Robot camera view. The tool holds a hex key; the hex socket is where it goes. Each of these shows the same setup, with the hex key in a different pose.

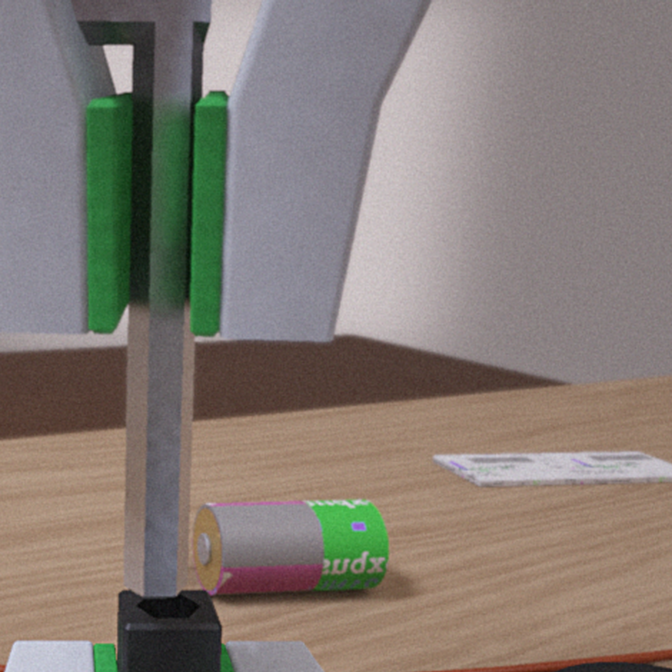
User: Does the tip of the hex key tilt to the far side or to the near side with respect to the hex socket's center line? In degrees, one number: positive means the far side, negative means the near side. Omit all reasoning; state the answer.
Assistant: 0

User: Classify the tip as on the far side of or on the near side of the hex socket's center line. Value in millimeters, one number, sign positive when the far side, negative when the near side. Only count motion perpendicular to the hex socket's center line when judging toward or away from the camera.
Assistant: -3.2

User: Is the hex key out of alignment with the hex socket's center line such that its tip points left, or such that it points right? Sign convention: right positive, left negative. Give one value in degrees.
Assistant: 0

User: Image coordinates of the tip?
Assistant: (155, 587)

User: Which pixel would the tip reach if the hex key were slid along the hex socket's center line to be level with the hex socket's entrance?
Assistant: (154, 620)

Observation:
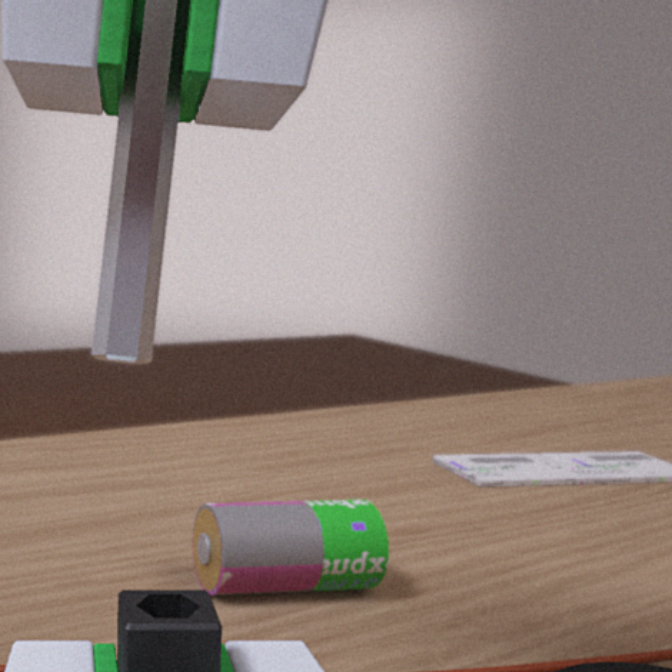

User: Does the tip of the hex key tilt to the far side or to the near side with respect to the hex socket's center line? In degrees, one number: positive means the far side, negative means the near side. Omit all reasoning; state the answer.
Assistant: -14

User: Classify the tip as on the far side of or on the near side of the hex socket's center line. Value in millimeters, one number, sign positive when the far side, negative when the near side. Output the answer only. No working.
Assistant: 5.5

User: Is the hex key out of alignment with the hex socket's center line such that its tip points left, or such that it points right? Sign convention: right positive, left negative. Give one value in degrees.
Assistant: -5

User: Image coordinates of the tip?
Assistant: (121, 361)

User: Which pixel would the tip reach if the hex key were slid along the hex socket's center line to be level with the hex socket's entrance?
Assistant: (117, 579)

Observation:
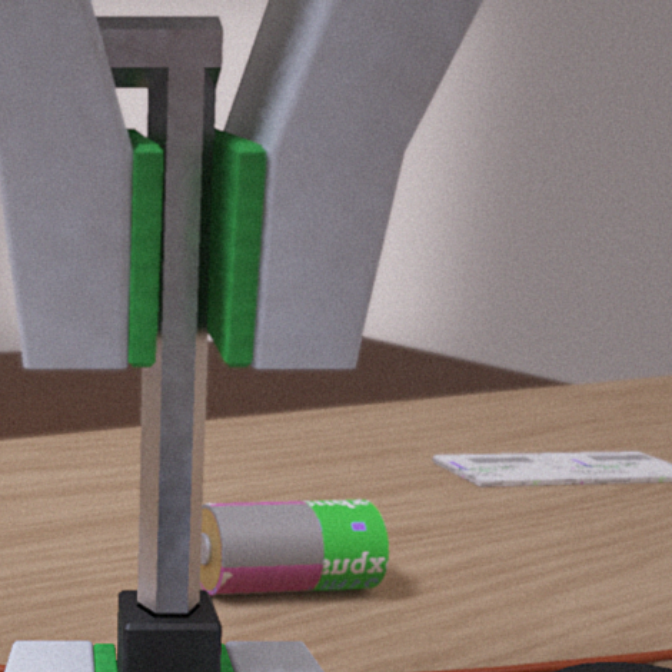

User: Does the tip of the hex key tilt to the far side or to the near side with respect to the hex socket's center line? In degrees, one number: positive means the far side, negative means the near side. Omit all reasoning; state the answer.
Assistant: 0

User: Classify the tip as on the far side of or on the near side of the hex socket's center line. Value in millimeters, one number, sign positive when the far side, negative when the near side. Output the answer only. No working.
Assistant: 0.0

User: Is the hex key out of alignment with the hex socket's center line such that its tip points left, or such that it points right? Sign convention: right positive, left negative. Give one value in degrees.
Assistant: 0

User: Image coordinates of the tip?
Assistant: (168, 604)

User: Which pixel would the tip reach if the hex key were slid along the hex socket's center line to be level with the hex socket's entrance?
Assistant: (168, 605)

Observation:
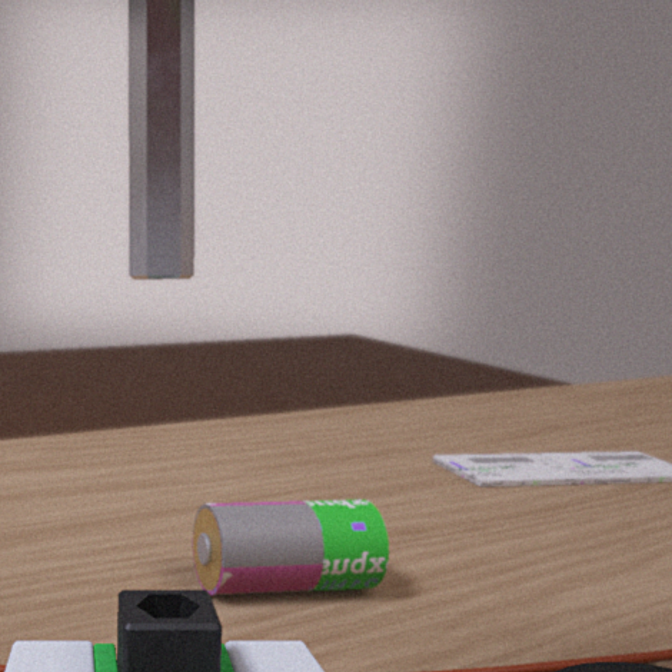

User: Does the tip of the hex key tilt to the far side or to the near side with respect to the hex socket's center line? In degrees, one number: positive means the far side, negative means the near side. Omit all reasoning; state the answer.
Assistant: -6

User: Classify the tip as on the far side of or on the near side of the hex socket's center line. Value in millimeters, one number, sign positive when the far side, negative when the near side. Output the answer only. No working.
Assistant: 1.0

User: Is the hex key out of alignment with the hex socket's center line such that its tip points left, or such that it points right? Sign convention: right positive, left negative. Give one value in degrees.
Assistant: 1

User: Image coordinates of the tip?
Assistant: (161, 279)

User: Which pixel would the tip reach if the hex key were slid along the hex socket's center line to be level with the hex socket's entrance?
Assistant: (154, 600)

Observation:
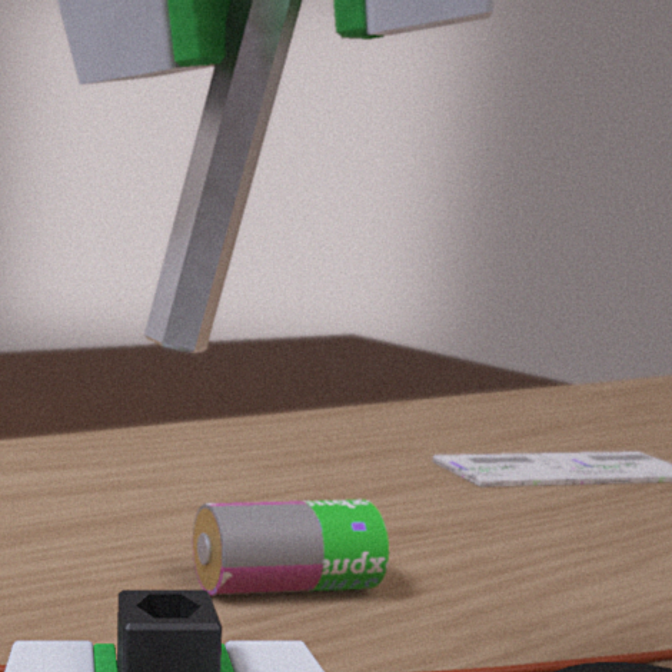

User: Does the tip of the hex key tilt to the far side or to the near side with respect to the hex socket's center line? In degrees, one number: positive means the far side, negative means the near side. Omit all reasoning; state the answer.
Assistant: -2

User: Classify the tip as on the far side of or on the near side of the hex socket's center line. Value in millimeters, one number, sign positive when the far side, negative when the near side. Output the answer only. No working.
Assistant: 1.1

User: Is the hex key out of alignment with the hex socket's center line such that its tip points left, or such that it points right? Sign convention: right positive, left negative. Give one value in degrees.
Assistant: -13

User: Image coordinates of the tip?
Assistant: (174, 346)

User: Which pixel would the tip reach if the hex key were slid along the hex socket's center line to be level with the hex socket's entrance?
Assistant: (167, 600)

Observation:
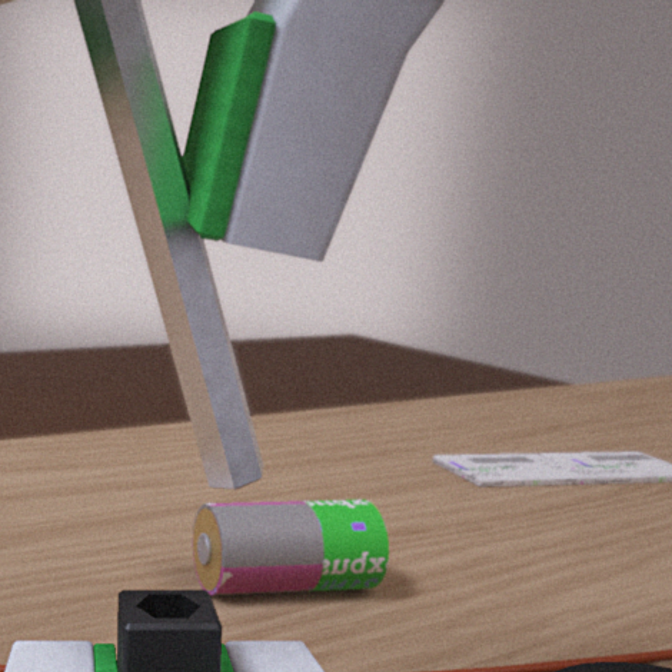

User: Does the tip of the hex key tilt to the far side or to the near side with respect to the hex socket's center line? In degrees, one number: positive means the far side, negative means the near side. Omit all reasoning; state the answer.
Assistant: 5

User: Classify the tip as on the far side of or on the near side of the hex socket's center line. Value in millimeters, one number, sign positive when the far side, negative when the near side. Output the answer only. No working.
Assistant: 4.4

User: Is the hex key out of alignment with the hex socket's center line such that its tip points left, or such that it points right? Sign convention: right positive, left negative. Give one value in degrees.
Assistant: 16

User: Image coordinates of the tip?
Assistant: (237, 479)

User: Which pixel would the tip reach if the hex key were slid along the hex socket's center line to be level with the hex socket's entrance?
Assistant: (232, 590)

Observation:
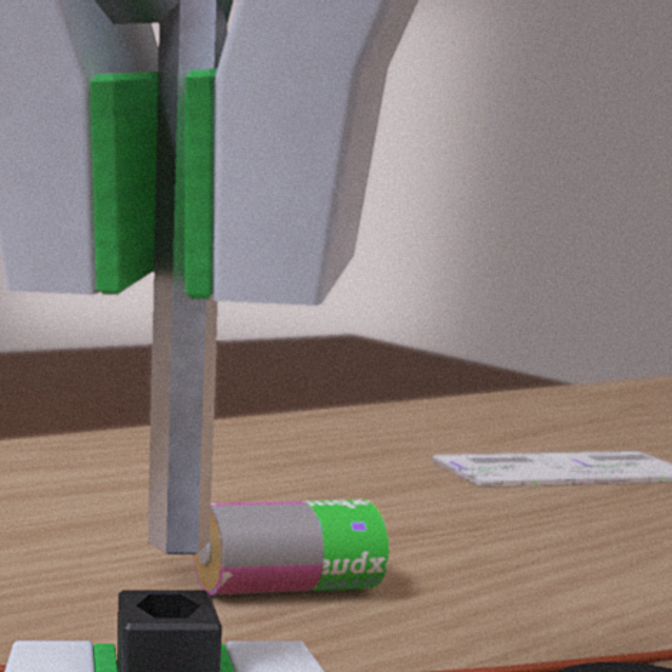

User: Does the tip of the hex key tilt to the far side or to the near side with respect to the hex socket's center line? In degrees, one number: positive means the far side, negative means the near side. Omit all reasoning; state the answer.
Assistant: 0

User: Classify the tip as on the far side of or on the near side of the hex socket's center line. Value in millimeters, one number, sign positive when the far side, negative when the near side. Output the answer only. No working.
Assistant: 1.3

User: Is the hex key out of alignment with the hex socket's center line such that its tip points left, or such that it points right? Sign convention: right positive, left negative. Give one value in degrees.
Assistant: 0

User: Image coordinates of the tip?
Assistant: (178, 545)

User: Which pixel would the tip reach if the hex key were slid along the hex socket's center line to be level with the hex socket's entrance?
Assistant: (176, 600)

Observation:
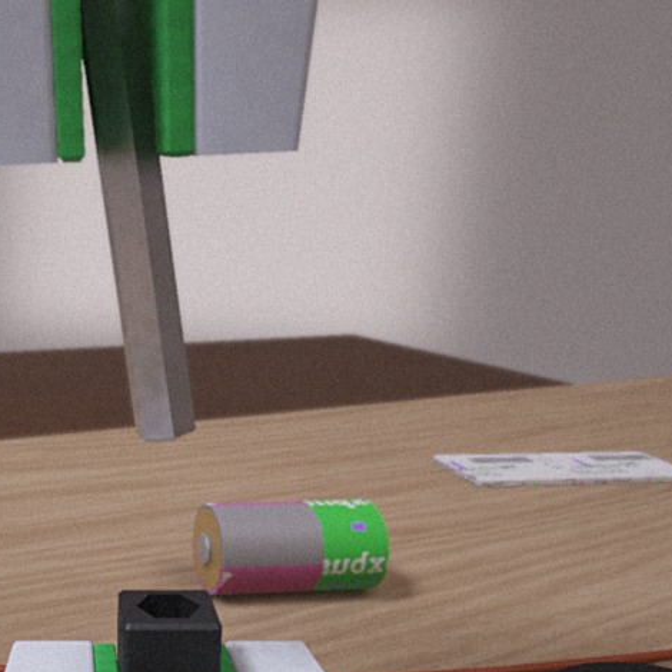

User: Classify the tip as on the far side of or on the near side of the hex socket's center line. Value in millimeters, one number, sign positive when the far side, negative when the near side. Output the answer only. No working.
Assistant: 3.0

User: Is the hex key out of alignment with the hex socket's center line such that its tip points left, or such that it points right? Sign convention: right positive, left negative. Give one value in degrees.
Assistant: 9

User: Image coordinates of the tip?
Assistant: (166, 434)

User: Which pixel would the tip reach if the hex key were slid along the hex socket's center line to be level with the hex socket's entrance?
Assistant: (162, 591)
